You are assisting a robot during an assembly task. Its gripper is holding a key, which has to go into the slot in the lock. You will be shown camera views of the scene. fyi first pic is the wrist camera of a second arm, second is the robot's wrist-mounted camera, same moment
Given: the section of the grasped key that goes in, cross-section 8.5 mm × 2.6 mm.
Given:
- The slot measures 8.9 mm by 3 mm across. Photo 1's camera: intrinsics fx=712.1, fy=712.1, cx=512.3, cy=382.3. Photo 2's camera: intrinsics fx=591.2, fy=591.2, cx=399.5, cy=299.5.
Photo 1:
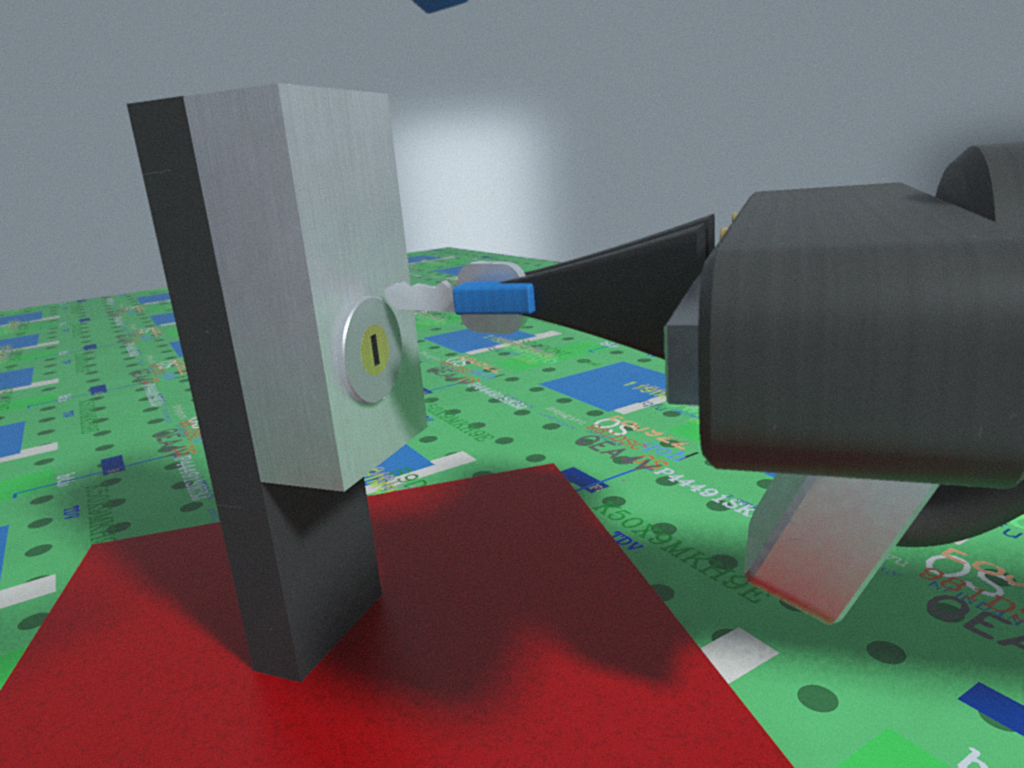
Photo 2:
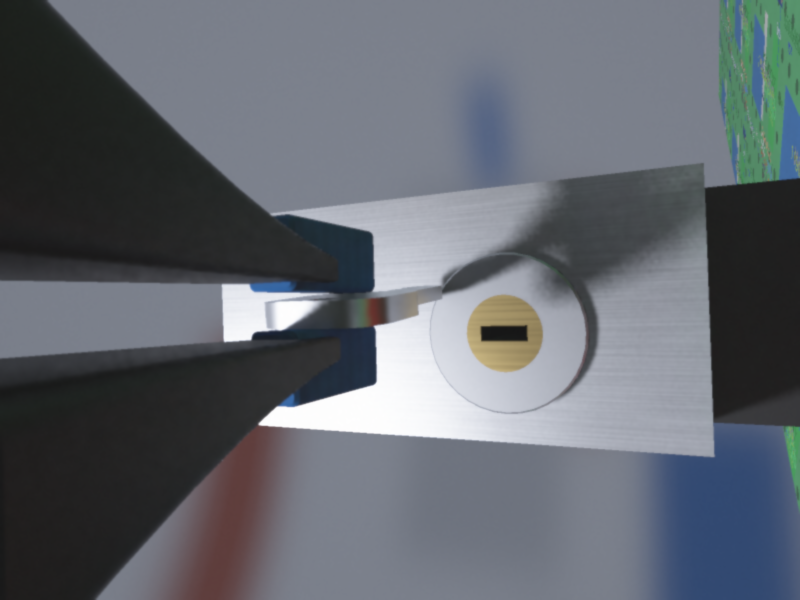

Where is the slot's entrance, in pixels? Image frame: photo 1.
(375, 350)
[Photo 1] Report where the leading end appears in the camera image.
(387, 292)
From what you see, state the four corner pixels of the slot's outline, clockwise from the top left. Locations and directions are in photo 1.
(370, 336), (375, 333), (380, 363), (374, 366)
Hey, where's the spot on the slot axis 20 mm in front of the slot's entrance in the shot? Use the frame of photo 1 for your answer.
(438, 351)
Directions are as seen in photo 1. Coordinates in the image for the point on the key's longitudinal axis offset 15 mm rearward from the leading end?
(432, 294)
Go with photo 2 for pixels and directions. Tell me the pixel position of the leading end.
(426, 292)
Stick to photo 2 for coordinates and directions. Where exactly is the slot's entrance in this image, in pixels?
(503, 333)
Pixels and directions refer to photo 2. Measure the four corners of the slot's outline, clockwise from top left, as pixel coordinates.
(480, 325), (527, 325), (527, 341), (481, 341)
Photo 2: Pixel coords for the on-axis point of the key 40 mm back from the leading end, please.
(320, 313)
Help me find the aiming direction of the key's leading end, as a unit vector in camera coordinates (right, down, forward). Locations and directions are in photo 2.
[0.39, -0.08, 0.92]
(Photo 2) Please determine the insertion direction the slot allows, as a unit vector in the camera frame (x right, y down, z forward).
[0.43, -0.02, 0.90]
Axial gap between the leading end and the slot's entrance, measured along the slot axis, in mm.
1.4 mm
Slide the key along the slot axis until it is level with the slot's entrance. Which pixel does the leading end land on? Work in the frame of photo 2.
(429, 292)
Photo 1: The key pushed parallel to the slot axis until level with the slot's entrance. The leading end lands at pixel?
(383, 292)
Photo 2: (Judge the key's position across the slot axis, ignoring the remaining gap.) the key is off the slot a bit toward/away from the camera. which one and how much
away, 14.0 mm
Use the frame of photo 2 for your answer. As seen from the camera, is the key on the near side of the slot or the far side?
far
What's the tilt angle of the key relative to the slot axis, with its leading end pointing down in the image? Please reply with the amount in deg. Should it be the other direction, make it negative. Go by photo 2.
-4
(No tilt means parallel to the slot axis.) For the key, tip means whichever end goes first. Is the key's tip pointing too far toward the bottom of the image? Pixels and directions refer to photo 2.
No
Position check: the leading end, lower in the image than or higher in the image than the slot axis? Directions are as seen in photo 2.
Higher
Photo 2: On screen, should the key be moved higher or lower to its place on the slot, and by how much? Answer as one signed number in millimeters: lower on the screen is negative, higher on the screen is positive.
-9.5 mm
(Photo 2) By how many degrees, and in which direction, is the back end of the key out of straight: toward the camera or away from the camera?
2°, toward the camera
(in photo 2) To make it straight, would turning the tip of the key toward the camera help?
Yes
